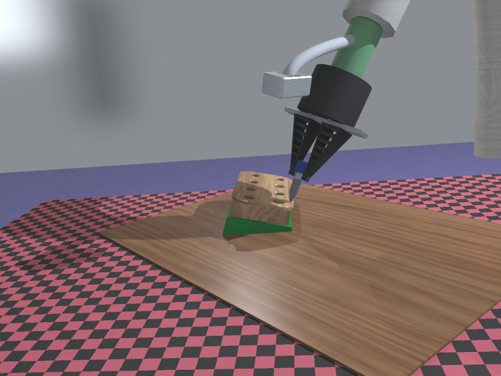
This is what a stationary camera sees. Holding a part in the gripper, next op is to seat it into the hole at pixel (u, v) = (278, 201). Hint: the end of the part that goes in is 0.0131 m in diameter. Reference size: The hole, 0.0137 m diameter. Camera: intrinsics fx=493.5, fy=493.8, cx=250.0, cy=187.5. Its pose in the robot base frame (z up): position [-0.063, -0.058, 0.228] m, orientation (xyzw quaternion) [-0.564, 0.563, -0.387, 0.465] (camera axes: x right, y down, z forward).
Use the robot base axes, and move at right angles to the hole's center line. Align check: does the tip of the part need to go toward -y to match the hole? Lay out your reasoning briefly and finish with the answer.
Move to the right ≈ -15.3 mm, along [-0.05, -0.97, -0.23]
Move further from the camera ≈ -7.0 mm, along [1.00, -0.05, -0.01]
y: -15.3 × -0.97 + -7.0 × -0.05 = 15.2 mm
Answer: no
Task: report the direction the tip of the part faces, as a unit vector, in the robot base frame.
[-0.12, 0.38, -0.92]
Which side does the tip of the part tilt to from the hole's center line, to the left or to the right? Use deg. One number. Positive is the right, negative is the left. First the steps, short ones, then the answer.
Tip at [290, 201]
50 mm back along its center line: [302, 165]
If it were straight, that would be at [296, 164]
The difference has a component of 5.8 px to the right
At about 0.78 px/mm, that's 5.8 / 0.78 = 7.4 mm
Its back end leans asin(7.4 / 50) = 9° that way, so its tip points to the left
Answer: -9
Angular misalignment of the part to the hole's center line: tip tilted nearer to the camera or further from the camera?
nearer
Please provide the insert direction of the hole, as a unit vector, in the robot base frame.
[0.00, 0.23, -0.97]
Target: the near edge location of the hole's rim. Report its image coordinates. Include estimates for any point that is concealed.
[278, 203]
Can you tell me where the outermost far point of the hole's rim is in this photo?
[278, 200]
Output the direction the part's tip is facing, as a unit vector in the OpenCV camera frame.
[-0.30, 0.94, 0.17]
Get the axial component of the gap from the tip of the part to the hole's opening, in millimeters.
1.0
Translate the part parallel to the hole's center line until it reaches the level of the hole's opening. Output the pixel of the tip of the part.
[290, 202]
